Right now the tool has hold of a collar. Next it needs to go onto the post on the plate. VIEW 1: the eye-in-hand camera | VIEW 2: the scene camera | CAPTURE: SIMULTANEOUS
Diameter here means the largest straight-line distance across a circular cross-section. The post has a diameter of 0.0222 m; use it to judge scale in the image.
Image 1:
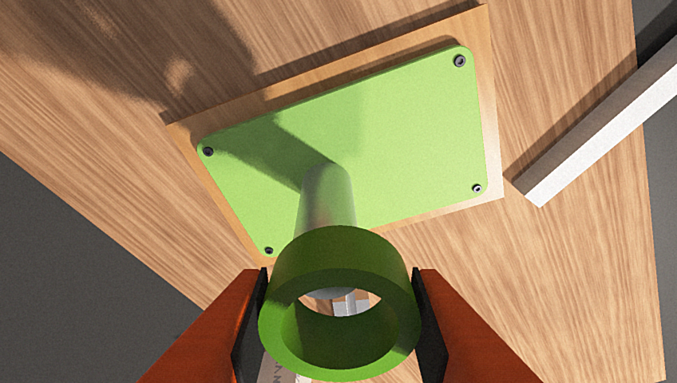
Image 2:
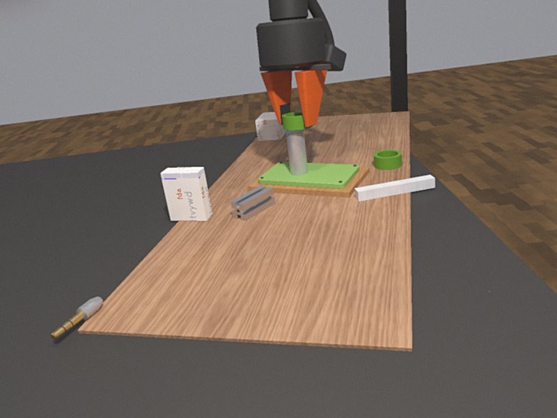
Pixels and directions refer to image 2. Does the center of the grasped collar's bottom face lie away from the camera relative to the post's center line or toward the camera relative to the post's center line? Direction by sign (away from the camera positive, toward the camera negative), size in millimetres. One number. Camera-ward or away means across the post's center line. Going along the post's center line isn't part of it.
-1.2

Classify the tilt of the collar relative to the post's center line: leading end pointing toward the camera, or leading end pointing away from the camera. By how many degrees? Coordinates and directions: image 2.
Toward, 4°

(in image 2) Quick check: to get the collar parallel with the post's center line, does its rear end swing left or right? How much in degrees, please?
Left, 1°
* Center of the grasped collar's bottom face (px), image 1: x=339, y=281
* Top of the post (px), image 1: x=325, y=273
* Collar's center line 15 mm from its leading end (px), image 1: x=339, y=327
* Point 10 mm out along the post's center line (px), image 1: x=325, y=301
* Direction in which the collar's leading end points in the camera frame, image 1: [0.00, -0.43, 0.90]
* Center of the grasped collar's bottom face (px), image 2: x=297, y=127
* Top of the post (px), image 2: x=294, y=131
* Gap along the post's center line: 5.2 mm
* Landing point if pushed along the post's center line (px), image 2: x=298, y=131
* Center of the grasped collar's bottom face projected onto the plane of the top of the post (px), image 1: x=339, y=267
